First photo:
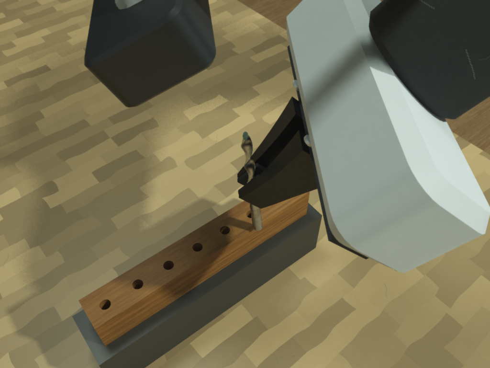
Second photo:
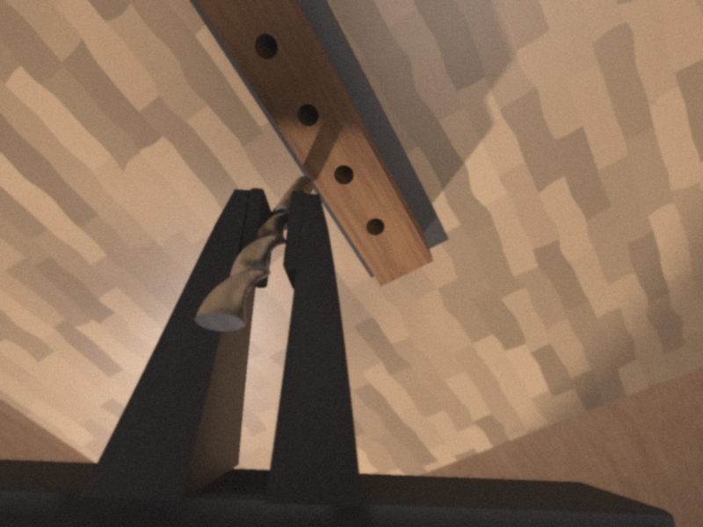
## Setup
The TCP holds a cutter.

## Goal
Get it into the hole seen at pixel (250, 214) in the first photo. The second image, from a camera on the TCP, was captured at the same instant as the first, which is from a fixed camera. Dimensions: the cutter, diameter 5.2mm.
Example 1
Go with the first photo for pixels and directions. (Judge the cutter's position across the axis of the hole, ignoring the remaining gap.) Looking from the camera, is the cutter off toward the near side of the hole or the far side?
Near side
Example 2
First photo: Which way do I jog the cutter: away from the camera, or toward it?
away
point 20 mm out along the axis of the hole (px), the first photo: (251, 191)
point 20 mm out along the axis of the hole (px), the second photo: (340, 199)
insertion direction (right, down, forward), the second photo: [0.00, -0.46, 0.89]
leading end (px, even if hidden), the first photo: (257, 227)
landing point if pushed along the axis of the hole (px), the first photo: (257, 229)
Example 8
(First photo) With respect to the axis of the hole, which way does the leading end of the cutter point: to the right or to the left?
right
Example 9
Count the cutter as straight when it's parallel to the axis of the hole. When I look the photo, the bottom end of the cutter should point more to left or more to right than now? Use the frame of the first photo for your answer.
left
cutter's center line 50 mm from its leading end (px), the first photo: (249, 164)
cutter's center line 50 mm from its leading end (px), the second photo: (260, 256)
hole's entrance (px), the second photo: (343, 174)
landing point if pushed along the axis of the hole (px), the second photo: (304, 182)
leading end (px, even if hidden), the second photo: (303, 185)
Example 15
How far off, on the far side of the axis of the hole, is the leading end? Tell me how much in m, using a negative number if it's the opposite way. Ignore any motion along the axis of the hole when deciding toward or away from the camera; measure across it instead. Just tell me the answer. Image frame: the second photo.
+0.0053
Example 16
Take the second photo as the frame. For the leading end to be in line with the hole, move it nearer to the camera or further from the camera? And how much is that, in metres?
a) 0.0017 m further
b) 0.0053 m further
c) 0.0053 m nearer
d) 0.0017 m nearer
c
